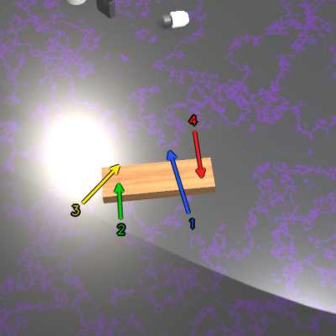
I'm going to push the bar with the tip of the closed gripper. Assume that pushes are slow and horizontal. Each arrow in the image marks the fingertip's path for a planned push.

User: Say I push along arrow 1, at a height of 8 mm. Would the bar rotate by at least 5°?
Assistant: Yes
